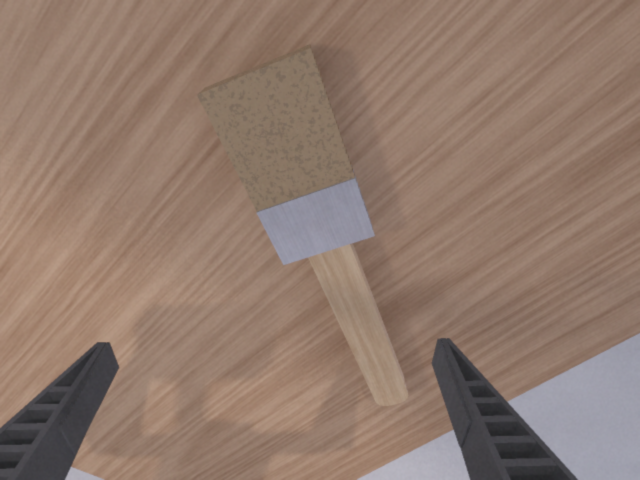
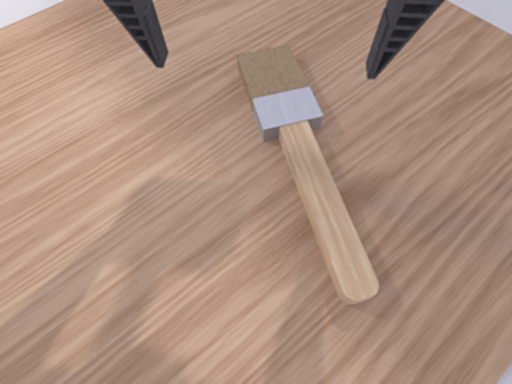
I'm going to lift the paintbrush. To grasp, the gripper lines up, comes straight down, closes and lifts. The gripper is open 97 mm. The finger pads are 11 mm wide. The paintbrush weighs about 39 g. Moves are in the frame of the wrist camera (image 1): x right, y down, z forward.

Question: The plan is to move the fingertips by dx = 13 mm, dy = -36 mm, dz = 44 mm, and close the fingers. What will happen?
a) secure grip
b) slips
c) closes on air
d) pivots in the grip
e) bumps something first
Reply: a

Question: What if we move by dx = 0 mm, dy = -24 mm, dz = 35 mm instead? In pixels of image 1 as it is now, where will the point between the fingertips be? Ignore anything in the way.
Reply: (285, 267)

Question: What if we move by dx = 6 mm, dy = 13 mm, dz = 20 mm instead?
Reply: (300, 372)

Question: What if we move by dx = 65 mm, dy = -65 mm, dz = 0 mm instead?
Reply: (490, 140)

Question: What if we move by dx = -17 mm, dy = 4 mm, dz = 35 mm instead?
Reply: (243, 336)

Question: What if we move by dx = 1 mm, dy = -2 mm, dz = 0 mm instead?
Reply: (280, 346)

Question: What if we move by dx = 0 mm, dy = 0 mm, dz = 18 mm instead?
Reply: (282, 338)

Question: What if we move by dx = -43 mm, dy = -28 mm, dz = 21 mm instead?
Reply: (162, 258)

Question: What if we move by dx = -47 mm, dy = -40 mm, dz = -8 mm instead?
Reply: (107, 220)
